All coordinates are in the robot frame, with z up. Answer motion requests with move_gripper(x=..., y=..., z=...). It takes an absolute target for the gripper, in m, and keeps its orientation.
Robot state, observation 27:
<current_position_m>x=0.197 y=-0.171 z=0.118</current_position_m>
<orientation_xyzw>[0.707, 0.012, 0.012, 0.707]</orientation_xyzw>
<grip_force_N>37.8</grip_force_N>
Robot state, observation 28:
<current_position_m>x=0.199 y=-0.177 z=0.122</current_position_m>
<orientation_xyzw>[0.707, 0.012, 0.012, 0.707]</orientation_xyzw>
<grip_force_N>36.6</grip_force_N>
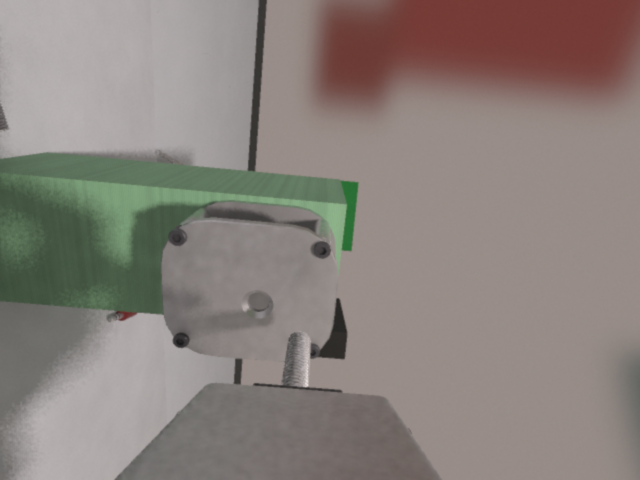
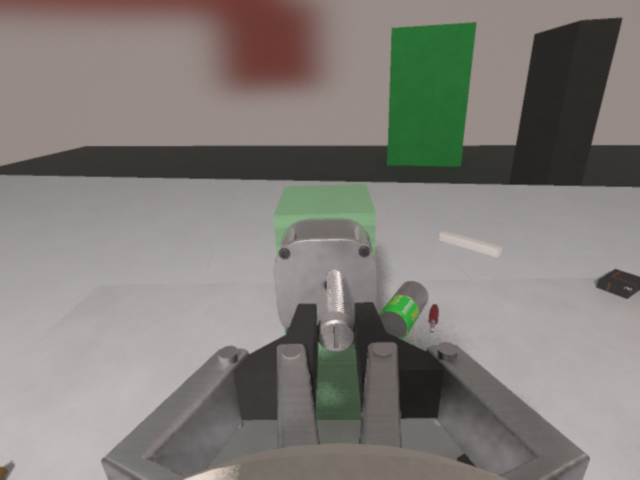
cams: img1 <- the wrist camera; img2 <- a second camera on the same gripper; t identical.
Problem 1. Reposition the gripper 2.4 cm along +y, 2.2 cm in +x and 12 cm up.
move_gripper(x=0.221, y=-0.153, z=0.242)

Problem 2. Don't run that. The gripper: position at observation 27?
x=0.197 y=-0.171 z=0.118
